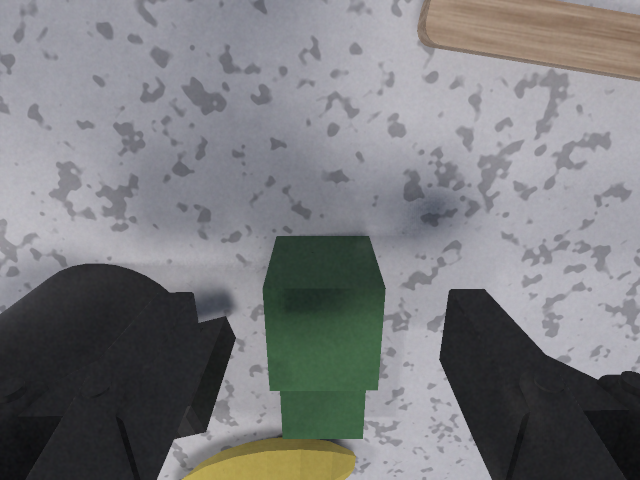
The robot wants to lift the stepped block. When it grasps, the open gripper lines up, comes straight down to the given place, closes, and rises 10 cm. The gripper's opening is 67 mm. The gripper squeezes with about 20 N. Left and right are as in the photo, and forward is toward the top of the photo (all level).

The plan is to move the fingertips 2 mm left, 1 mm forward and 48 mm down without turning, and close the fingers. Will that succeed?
Yes.

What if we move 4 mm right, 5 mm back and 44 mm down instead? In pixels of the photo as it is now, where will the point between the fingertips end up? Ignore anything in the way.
[330, 269]

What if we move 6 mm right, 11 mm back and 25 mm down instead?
[339, 309]
